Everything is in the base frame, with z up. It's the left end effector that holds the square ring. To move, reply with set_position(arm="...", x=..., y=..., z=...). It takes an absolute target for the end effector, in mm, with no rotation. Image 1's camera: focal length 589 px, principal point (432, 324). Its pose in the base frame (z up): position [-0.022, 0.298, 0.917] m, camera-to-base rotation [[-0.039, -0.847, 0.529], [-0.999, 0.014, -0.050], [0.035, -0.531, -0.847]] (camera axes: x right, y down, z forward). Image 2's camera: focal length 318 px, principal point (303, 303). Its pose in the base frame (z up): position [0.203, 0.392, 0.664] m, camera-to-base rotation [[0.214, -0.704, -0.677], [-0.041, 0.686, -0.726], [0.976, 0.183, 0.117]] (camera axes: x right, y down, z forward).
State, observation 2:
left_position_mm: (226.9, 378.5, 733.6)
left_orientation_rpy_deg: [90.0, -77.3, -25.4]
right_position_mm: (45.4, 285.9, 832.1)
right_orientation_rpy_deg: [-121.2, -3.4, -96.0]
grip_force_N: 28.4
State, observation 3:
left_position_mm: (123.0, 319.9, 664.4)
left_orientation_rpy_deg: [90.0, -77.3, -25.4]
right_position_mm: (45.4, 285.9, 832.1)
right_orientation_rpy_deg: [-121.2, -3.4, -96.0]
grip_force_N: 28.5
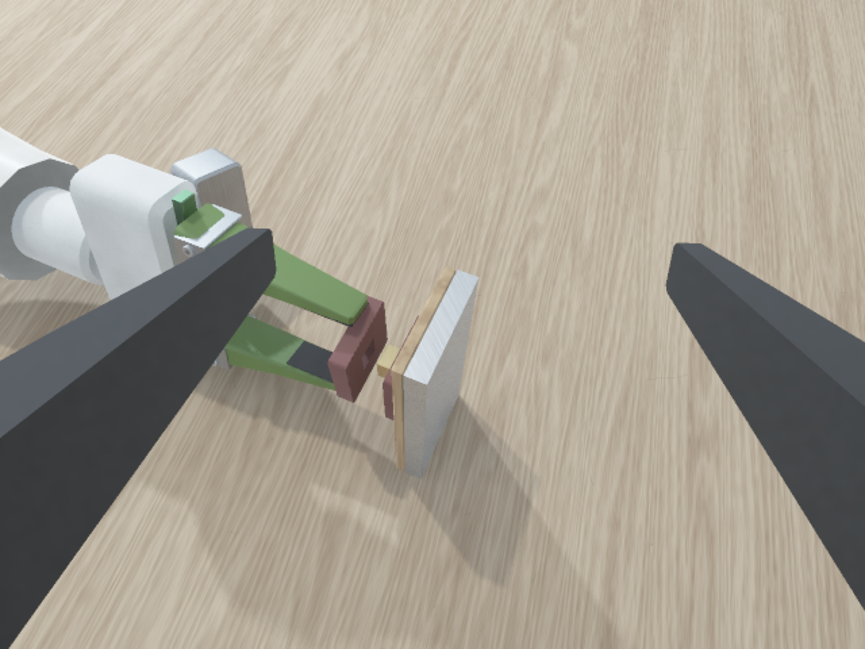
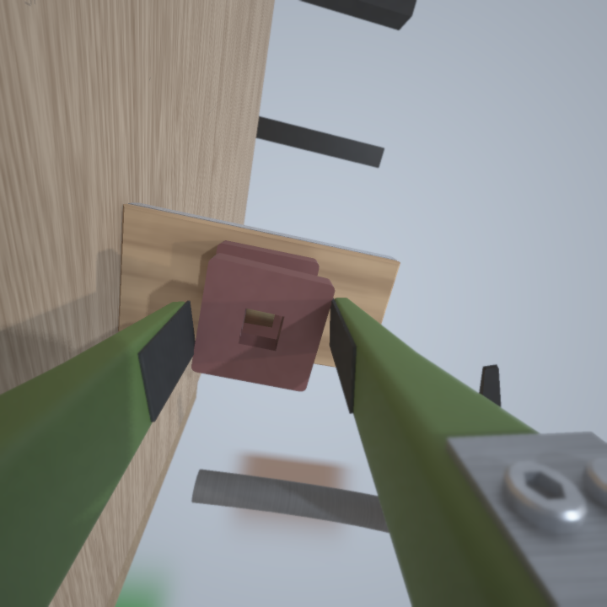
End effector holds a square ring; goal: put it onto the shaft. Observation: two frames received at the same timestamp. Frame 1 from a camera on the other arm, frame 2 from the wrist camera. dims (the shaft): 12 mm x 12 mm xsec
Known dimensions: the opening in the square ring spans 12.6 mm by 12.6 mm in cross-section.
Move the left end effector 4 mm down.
set_position(arm="left", x=123.0, y=319.9, z=660.4)

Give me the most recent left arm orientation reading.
[90.0, -77.3, -25.4]

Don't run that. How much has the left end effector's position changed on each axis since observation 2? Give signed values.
(-103.9, -58.6, -69.2)

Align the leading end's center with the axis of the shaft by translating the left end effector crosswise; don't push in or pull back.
set_position(arm="left", x=123.7, y=319.6, z=662.4)
